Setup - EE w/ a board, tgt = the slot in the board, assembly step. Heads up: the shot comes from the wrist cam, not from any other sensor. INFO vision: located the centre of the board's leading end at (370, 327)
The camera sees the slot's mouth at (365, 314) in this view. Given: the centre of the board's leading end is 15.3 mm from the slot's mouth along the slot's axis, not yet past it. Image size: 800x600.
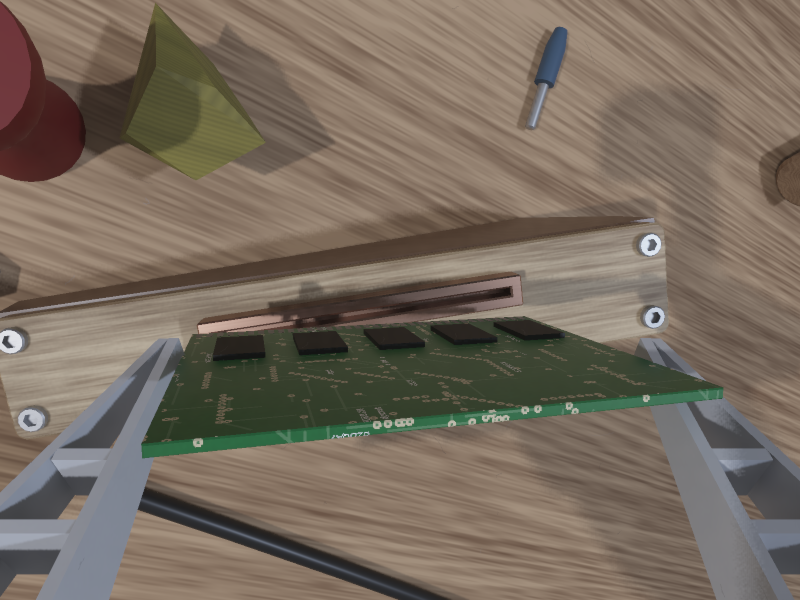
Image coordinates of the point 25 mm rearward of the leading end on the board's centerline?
(399, 353)
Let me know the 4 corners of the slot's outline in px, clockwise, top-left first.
(216, 333), (506, 288), (507, 296), (217, 341)
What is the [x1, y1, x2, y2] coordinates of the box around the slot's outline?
[216, 288, 507, 341]
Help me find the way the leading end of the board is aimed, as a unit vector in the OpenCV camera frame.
[-0.25, -0.14, 0.96]
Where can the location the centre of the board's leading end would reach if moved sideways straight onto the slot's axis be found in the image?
(370, 327)
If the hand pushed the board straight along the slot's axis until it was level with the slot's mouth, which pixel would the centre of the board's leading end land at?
(365, 314)
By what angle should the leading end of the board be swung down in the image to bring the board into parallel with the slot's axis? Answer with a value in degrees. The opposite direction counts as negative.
-1.4
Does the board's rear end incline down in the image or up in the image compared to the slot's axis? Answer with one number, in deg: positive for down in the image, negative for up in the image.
-1.4
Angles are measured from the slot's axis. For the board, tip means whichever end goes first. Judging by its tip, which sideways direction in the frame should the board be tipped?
Right
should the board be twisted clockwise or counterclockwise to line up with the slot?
counterclockwise
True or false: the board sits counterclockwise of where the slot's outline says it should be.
False.
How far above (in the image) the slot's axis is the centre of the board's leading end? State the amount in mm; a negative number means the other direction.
0.0
